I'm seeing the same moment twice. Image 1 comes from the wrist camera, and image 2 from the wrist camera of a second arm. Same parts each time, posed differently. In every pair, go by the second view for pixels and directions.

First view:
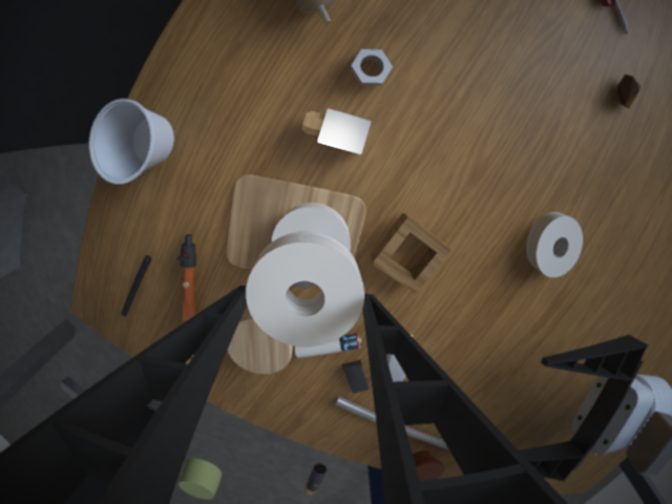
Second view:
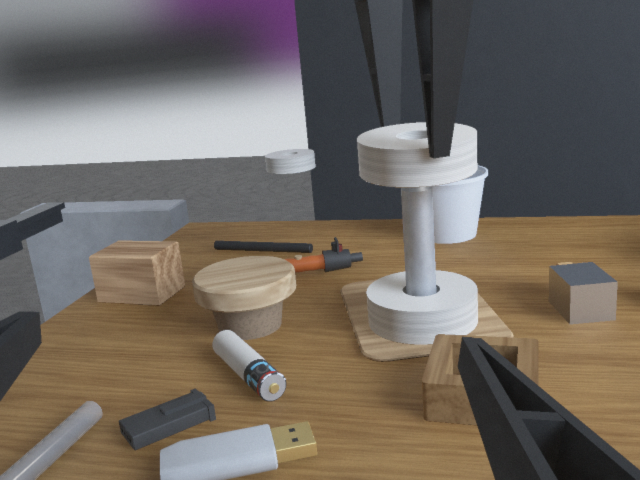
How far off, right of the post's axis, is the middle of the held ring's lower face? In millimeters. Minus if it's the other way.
0.7
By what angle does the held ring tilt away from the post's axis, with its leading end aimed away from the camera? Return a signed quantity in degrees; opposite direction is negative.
3.2
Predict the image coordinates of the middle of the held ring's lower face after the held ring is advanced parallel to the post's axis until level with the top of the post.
(418,185)

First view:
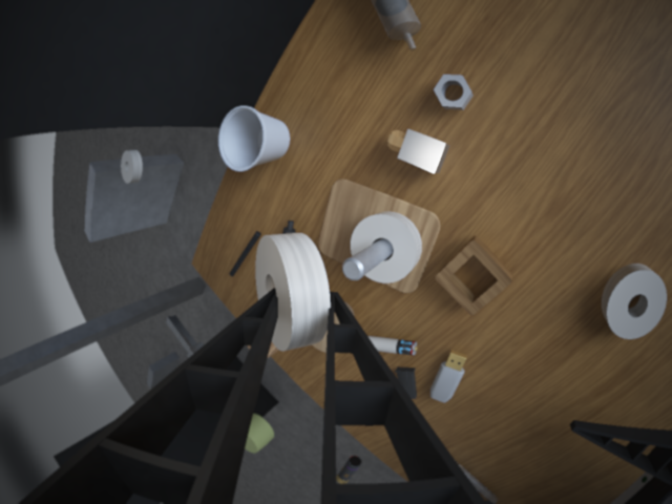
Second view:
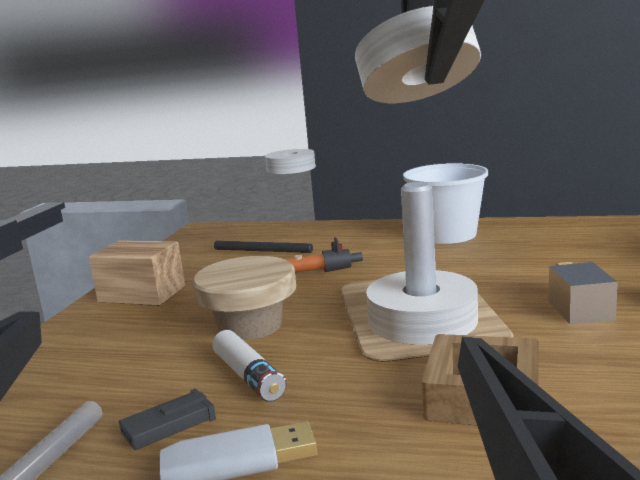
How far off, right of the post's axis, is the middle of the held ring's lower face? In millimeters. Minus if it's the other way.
3.9
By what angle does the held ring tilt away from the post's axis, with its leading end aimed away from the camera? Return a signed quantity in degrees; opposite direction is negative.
-29.8
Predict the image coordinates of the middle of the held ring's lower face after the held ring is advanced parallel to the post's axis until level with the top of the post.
(426,182)

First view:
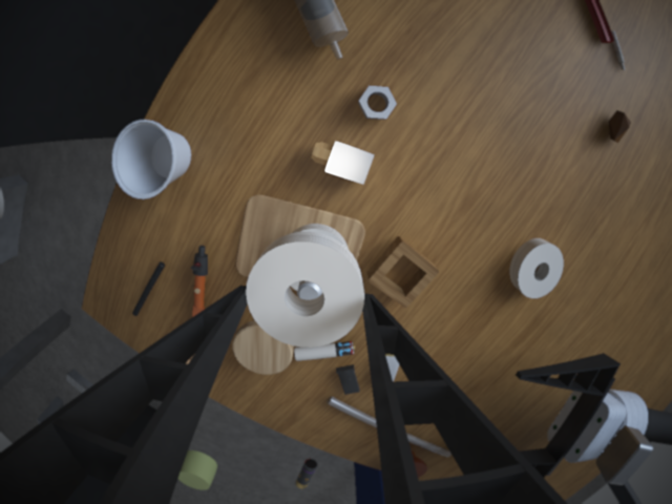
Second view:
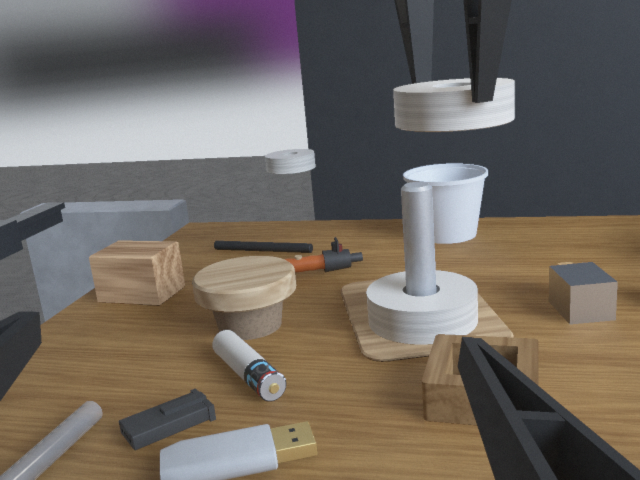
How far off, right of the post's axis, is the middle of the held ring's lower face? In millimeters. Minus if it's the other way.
14.9
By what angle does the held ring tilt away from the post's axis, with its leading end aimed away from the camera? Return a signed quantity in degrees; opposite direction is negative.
0.0
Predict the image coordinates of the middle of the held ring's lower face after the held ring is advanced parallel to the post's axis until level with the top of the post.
(455,178)

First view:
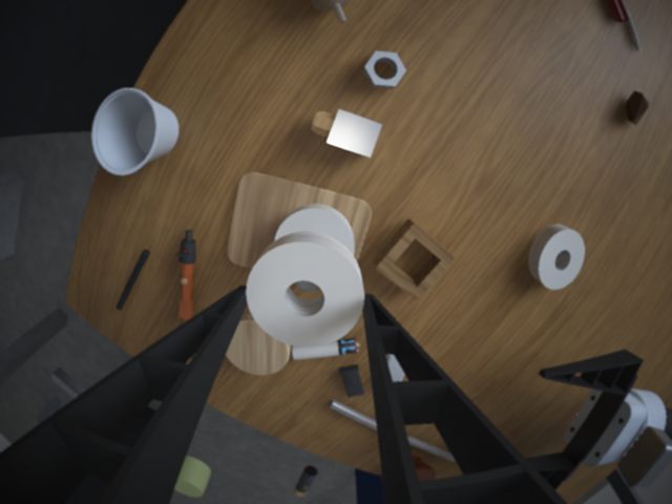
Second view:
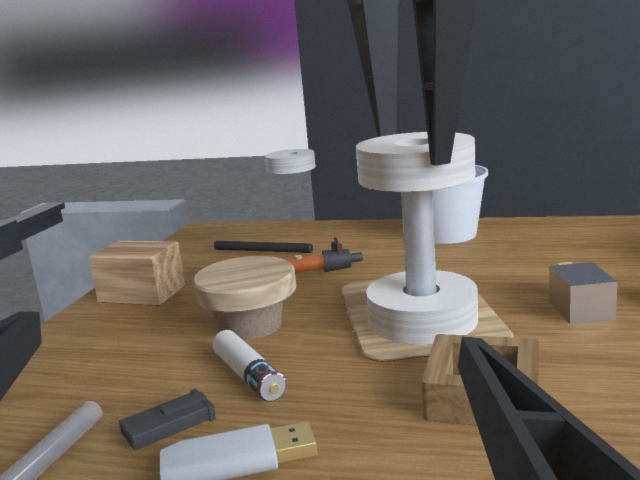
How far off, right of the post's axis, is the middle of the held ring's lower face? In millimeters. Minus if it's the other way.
0.0
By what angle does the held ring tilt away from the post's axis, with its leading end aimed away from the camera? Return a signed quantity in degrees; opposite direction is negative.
0.0
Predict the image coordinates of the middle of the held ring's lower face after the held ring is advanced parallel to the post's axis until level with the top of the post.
(416,184)
